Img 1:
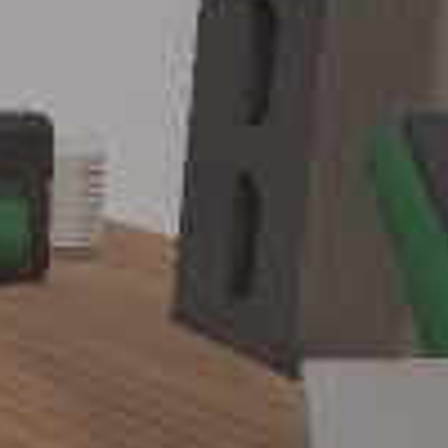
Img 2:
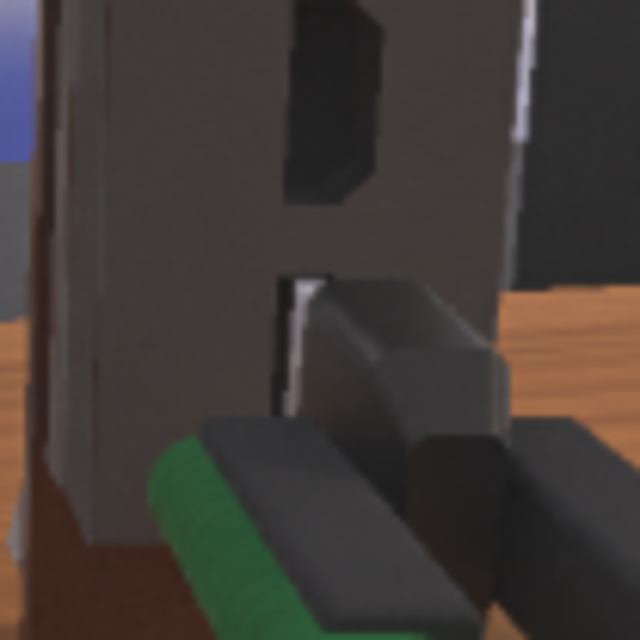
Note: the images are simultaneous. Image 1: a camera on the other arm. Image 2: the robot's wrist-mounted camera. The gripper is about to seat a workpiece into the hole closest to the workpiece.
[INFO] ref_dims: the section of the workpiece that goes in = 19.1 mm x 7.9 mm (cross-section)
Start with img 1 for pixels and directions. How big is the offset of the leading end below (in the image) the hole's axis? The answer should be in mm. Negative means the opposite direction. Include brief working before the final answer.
Leading end at (94, 196), hole at (243, 238)
Gap along the axis ≈ 23.0 mm
Pushed straight in, it lands at (231, 201)
Its miss has a component of 37.4 px up in the image
Scale that way ≈ 6.58 px/mm
Offset = 37.4 / 6.58 = 5.7 mm
=> -5.7

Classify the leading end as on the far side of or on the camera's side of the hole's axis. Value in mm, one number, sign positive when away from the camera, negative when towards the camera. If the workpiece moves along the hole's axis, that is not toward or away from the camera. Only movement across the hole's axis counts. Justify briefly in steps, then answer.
Img 1: leading end at (94, 196), hole at (243, 238)
Img 2: leading end at (332, 389), hole at (316, 374)
Let g be the gap along the axis, d the offset away from img 1's camera, and s the offset downward in img 1
s ≈ -5.7 mm
In img 1 it looks 21.9 mm out along the axis: 0.87 g + 0.49 d + 0.01 s = 21.9
In img 2 it looks 0.2 mm across the axis (right is positive): -0.82 d - 0.58 s = 0.2
Solving: g = 23.1 mm, d = 3.8 mm
=> 3.8

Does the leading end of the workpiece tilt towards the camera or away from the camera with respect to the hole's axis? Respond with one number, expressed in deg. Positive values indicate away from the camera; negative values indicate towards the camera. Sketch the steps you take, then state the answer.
Leading end at (94, 196)
10 mm back along its center line: (30, 196)
If it were straight, that would be at (30, 194)
The difference has a component of 0.2 px away from the camera
At about 2.52 px/mm, that's 0.2 / 2.52 = 0.1 mm
Its tail end leans asin(0.1 / 10) = 1° that way, so its leading end points towards the camera
=> -1
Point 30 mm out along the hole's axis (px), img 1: (58, 234)
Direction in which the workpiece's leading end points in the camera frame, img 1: [0.89, 0.03, 0.45]
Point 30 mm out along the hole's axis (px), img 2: (403, 469)
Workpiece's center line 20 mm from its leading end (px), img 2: (396, 469)
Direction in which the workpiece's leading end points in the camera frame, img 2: [0.00, -0.30, 0.95]
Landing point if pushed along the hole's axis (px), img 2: (272, 324)
